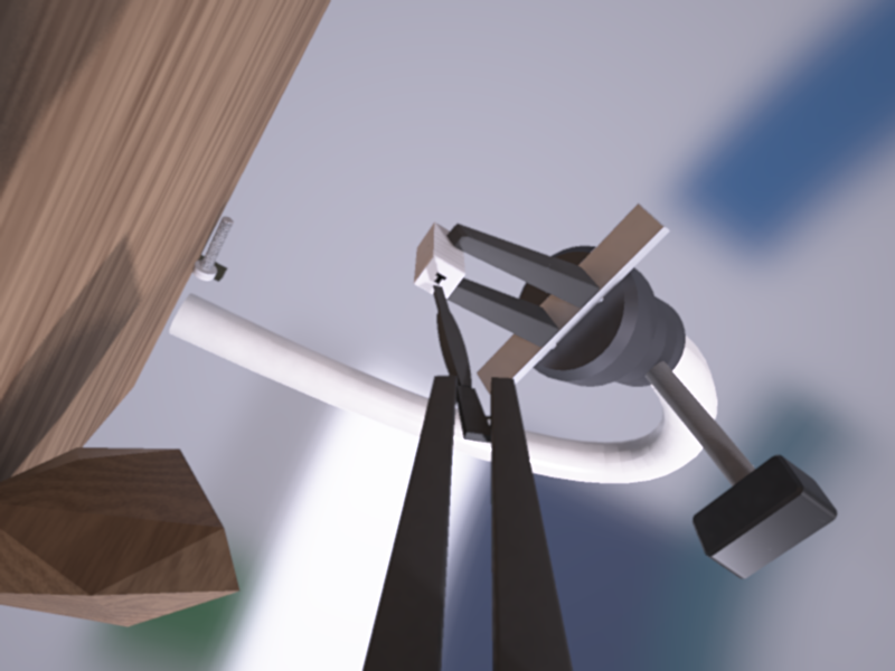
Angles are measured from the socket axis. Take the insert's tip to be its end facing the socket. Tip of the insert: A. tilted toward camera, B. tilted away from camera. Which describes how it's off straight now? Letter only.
A
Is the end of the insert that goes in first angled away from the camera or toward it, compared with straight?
toward
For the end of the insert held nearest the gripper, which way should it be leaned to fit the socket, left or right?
left
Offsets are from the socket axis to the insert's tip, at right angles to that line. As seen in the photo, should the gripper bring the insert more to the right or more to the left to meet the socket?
It should bring it more to the right.
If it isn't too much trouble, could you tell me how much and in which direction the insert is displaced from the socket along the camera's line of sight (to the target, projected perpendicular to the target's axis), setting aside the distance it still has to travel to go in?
3 mm away from the camera
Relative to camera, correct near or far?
Near
